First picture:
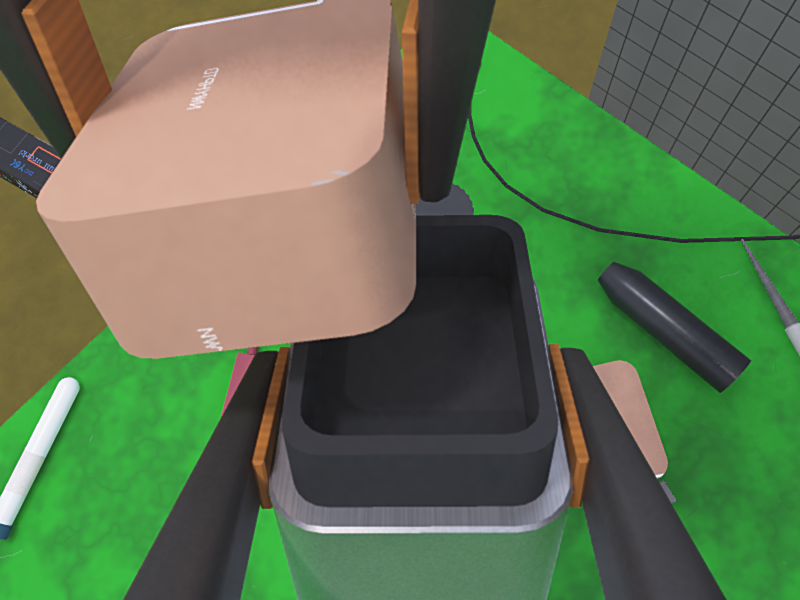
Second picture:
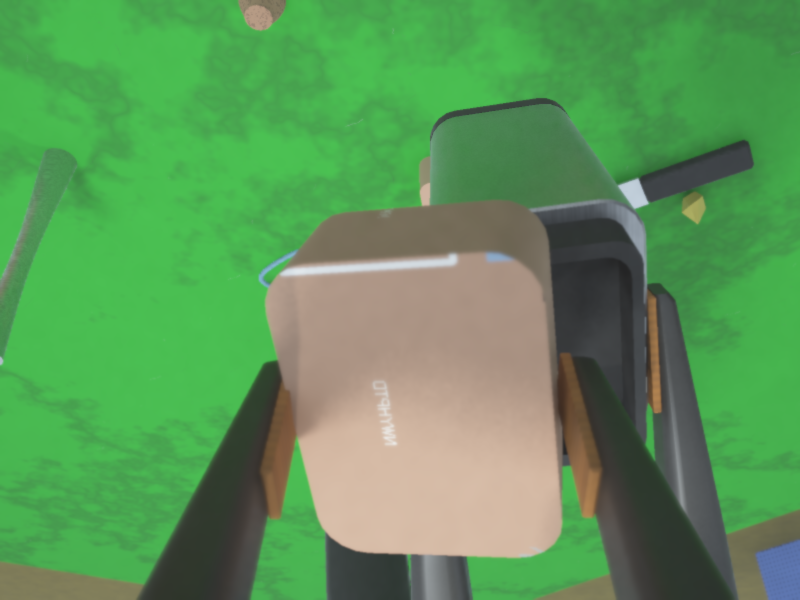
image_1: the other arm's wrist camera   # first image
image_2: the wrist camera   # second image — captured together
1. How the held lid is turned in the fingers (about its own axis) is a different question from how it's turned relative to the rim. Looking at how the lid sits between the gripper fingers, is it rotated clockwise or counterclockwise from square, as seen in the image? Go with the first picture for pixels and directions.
Counterclockwise
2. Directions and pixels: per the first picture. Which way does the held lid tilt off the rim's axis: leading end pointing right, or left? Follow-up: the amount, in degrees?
Right, 9 deg
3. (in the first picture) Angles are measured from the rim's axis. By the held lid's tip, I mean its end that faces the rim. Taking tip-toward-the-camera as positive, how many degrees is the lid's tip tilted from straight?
2 degrees
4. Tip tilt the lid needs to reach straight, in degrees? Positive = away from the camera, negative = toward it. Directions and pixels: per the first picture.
+2°
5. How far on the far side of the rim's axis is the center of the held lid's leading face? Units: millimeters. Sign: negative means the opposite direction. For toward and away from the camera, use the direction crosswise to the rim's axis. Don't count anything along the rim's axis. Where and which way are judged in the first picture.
15.4
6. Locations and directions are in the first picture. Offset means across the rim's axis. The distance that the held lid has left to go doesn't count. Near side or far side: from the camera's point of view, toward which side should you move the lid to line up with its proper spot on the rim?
Near side
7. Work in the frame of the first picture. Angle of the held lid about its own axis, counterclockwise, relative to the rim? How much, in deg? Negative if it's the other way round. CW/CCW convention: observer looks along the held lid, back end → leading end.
0
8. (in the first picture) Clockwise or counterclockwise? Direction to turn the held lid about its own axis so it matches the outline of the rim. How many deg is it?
0 deg
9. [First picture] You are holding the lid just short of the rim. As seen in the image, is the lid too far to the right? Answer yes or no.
No
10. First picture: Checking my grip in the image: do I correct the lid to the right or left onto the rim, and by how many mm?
Right, 20.3 mm
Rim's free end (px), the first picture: (418, 315)
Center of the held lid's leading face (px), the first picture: (283, 220)
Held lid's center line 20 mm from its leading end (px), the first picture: (245, 111)
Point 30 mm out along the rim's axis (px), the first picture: (416, 154)
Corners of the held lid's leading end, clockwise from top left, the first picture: (196, 147), (416, 113), (416, 329), (102, 366)
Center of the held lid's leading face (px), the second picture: (439, 349)
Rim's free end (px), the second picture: (551, 366)
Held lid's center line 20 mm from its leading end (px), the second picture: (422, 407)
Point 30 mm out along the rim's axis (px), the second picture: (575, 457)
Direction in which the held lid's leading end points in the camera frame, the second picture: [0.20, -0.44, 0.88]
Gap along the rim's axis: 9.7 mm
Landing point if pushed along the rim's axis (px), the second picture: (439, 325)
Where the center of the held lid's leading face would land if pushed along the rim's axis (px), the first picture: (291, 265)
